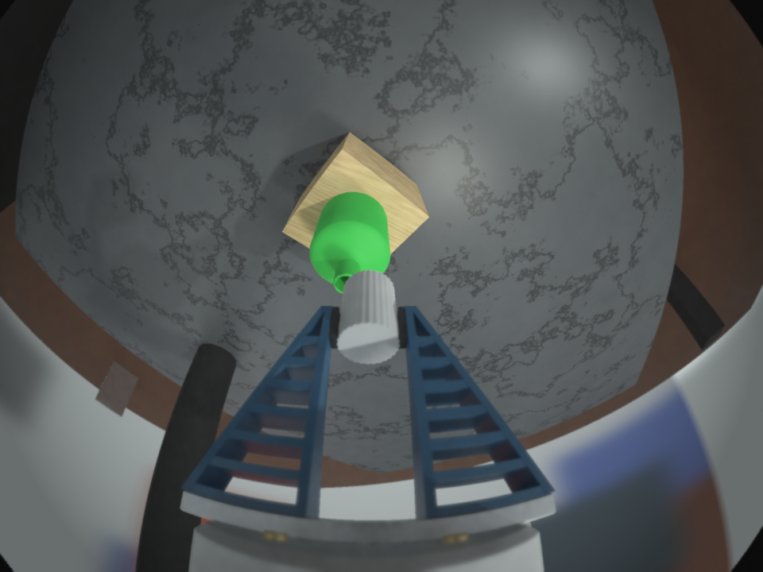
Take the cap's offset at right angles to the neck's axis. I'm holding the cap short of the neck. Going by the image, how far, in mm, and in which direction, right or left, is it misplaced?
10.5 mm, right
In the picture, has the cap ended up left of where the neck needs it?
No
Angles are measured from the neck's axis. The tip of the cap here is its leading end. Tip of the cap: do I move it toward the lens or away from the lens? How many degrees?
Toward the lens, 4.2°
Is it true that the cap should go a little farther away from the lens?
Yes
